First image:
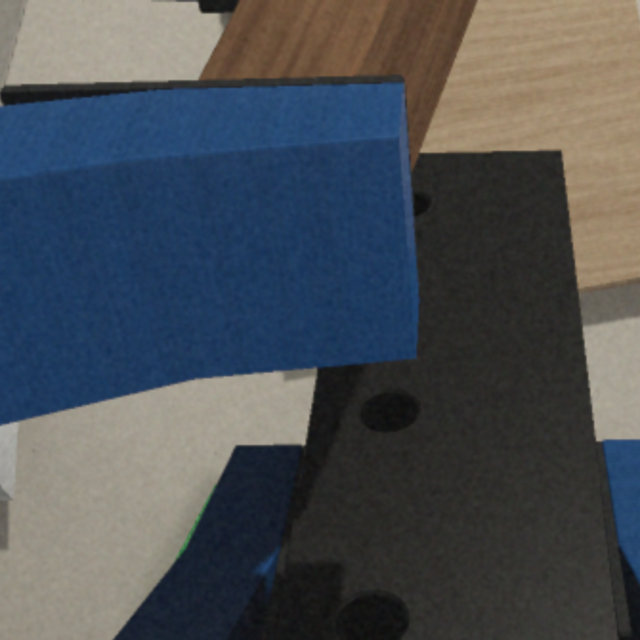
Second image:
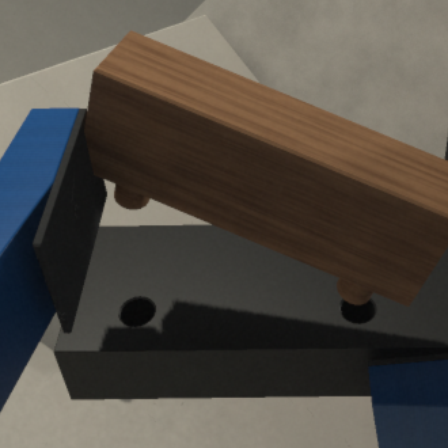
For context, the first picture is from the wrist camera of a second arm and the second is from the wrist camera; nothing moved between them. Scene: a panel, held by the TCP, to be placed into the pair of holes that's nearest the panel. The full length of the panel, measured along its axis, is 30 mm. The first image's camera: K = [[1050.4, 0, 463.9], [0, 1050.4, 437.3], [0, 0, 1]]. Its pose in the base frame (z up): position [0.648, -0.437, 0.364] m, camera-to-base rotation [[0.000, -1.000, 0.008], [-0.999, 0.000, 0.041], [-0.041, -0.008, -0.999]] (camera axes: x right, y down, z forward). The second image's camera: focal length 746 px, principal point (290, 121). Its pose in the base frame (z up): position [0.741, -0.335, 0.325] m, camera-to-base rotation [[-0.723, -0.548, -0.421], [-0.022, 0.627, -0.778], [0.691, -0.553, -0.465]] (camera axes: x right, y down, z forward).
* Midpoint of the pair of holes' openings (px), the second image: (247, 309)
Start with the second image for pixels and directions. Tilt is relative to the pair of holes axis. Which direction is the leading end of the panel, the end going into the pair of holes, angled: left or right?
left
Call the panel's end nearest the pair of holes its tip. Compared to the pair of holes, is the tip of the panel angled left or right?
Left.
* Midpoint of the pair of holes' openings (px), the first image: (398, 294)
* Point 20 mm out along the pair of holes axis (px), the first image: (385, 150)
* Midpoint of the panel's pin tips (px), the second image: (241, 244)
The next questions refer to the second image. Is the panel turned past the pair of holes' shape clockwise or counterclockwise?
clockwise
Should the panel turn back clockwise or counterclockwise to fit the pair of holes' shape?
counterclockwise
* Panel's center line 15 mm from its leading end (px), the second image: (263, 186)
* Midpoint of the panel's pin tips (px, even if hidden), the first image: (386, 163)
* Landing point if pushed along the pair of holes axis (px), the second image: (247, 309)
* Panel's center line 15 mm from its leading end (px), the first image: (369, 59)
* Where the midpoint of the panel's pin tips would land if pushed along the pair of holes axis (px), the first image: (398, 294)
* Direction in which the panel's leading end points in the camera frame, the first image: [0.05, 0.47, 0.88]
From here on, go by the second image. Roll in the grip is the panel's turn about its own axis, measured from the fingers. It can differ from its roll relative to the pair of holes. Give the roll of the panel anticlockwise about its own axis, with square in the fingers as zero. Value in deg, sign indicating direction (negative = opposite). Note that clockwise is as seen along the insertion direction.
-16
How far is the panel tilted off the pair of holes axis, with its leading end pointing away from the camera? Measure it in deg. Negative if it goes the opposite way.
4
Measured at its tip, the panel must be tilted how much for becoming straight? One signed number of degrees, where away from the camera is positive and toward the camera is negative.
-4°
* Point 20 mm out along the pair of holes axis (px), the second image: (240, 238)
